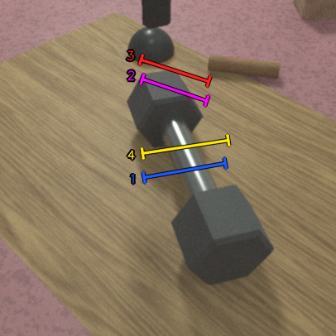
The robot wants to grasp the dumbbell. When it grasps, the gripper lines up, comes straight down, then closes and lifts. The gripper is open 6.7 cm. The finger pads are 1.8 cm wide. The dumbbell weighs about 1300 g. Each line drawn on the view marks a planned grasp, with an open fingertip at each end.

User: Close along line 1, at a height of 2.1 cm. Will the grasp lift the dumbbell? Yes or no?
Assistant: Yes
